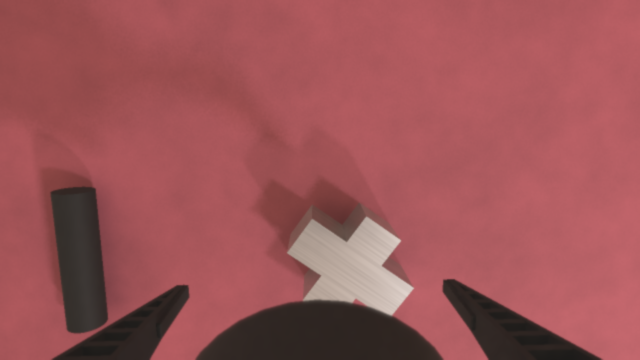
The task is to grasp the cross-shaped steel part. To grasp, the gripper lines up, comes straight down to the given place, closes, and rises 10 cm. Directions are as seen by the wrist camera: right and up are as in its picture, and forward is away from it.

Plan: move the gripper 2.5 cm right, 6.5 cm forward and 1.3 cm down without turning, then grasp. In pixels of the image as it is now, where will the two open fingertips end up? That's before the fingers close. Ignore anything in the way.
(274, 278) and (447, 274)

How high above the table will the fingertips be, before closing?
2.8 cm

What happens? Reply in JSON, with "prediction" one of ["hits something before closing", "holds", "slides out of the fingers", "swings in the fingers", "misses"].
{"prediction": "holds"}
